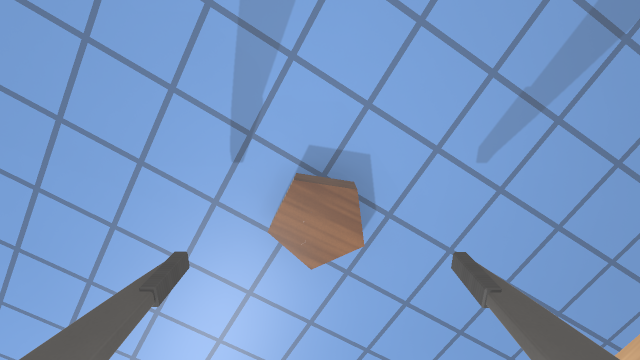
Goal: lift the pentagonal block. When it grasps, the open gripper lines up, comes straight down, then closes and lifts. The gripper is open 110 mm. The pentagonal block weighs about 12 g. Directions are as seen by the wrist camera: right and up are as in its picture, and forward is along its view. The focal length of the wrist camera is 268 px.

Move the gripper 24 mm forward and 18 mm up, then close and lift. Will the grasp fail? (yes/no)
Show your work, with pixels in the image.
Open fingertips: (211, 210) and (428, 210)
Their height above the table: 7 mm
Way in: clear.
The fingers overlap it by 6 mm from their tips.
Width at the pads: 42 mm
Once gripped, the pads press on it about 20° from head-on.
Weight: about 12 g
Center of mass: (318, 219), 5 mm horizontally from the middle of where it's gripped
The pads can hold that.
Answer: no

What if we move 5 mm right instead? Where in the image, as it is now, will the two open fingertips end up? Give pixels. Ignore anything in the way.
(200, 259) and (462, 260)

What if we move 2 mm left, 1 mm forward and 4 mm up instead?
(186, 248) and (445, 249)

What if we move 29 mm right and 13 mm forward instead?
(264, 251) and (500, 251)

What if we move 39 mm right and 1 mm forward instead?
(283, 258) and (542, 259)
